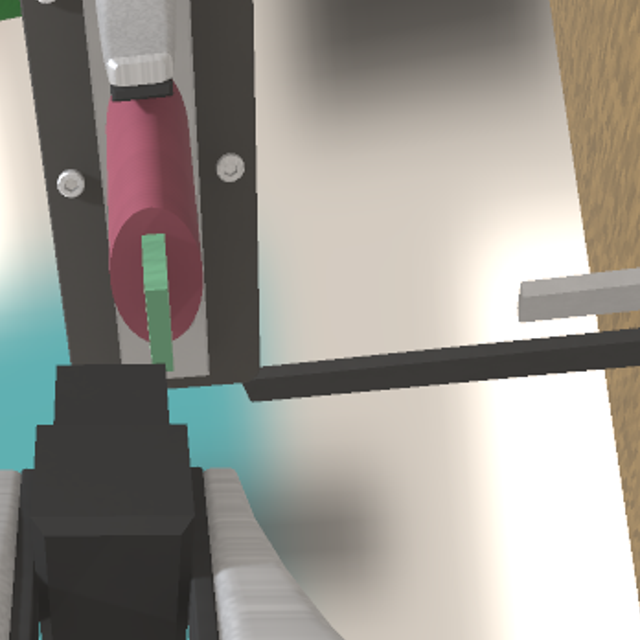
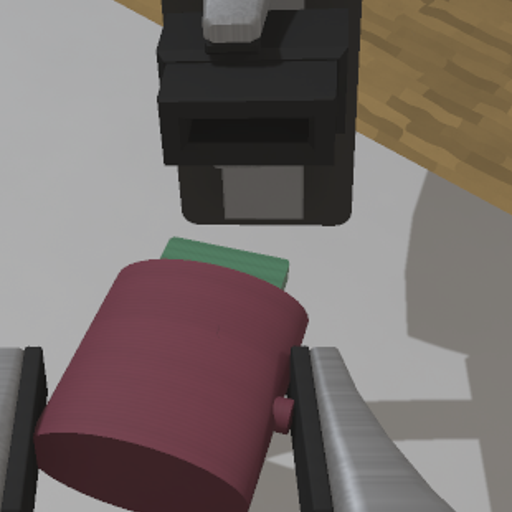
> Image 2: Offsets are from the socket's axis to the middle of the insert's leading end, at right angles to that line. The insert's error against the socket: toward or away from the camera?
Away
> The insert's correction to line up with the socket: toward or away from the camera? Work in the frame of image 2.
Toward
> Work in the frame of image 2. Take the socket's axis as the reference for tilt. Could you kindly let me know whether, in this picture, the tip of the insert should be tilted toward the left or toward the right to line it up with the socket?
The tip should be tilted toward the left.
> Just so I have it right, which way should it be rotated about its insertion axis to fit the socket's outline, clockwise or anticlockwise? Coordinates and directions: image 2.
Anticlockwise
